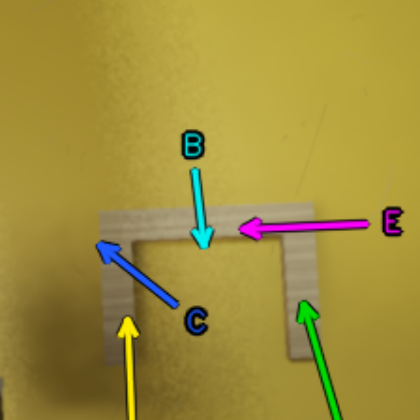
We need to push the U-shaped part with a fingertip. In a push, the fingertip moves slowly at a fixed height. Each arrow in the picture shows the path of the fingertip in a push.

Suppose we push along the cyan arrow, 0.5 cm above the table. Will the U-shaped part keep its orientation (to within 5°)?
Yes
